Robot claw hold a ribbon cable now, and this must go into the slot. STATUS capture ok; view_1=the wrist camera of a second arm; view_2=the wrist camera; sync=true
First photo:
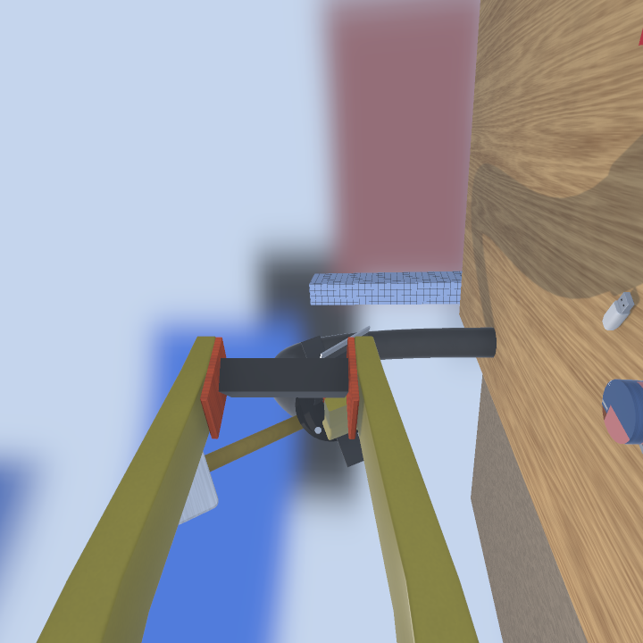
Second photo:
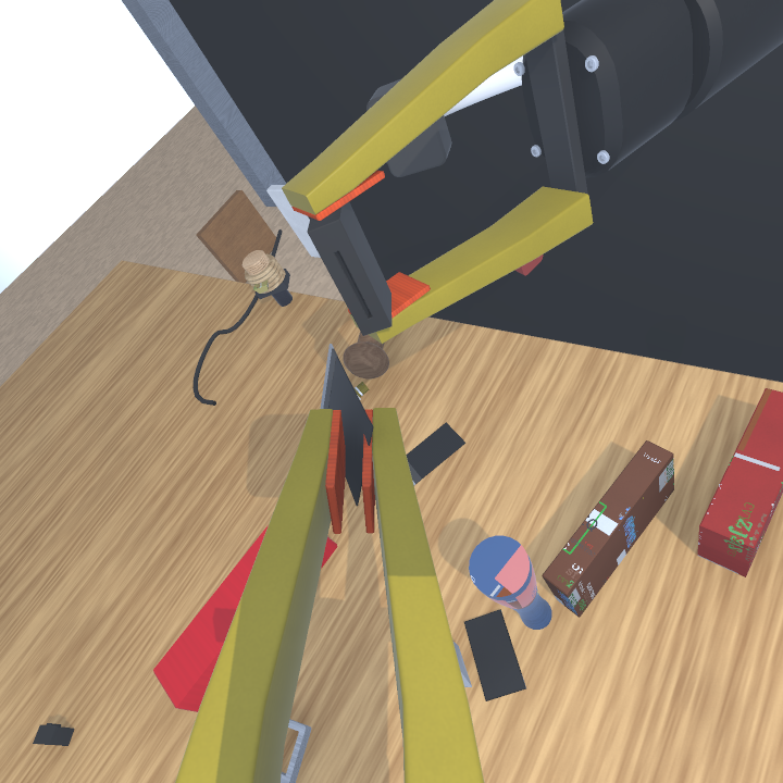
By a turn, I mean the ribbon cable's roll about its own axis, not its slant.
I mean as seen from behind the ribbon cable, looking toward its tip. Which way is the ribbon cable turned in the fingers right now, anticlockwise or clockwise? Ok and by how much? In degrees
12.3° clockwise

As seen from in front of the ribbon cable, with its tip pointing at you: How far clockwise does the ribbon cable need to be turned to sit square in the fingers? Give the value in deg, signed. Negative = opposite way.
12.3

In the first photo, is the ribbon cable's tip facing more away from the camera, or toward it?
Toward
